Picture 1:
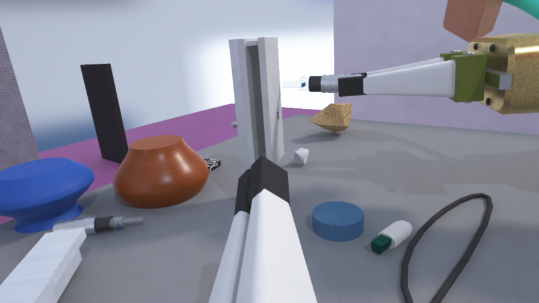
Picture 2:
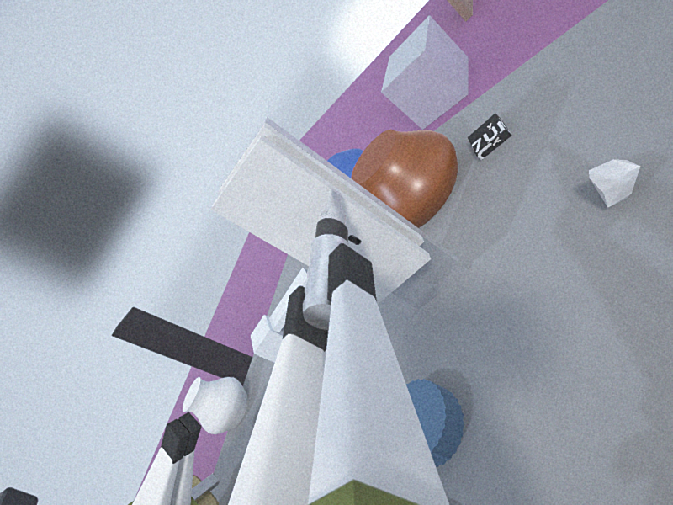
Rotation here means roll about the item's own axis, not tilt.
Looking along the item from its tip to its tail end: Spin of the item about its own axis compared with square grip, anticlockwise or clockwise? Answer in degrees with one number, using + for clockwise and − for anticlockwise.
+1
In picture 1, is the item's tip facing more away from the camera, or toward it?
away
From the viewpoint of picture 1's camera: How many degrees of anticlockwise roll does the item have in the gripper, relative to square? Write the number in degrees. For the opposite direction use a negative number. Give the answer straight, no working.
+1
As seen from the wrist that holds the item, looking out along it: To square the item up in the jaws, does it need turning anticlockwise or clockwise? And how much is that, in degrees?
1 degree clockwise
